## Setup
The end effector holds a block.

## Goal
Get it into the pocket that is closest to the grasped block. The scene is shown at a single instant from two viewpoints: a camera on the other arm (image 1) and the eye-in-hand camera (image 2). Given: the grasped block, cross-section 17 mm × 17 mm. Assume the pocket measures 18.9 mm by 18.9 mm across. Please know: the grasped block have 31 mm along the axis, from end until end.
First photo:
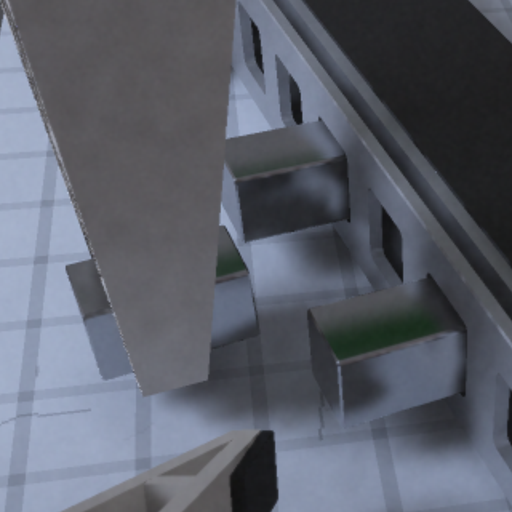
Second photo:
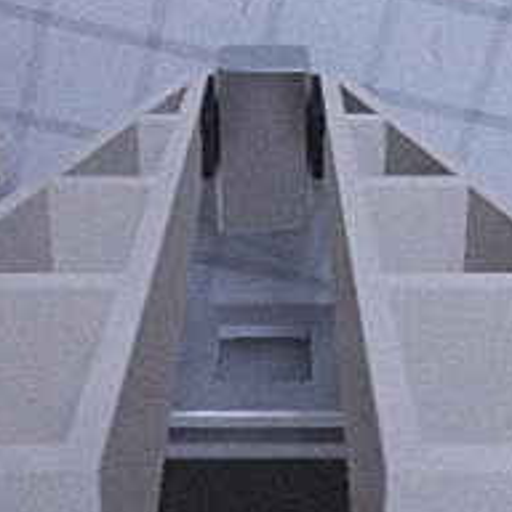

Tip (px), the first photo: (242, 279)
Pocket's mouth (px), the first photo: (385, 245)
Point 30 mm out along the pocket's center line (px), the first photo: (245, 280)
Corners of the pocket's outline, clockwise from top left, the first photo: (367, 184), (402, 234), (403, 306), (370, 256)
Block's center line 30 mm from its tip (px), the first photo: (88, 322)
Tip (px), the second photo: (263, 213)
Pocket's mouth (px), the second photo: (263, 352)
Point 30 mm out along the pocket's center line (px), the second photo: (262, 215)
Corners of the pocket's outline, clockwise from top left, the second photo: (218, 325), (309, 325), (312, 381), (212, 381)
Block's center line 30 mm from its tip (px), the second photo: (263, 61)
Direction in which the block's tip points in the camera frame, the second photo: [0.00, 0.97, 0.23]
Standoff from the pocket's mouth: 30.4 mm
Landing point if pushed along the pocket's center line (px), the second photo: (264, 352)
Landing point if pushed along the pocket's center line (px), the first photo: (385, 245)

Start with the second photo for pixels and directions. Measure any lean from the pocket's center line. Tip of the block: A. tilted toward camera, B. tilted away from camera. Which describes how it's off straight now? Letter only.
A

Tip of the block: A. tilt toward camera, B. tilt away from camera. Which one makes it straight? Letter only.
B

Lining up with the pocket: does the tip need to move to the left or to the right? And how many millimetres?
Left, 0.2 mm

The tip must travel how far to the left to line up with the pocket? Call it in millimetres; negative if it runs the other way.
+0.2

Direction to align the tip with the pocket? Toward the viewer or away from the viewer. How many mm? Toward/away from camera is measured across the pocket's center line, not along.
0.0 mm
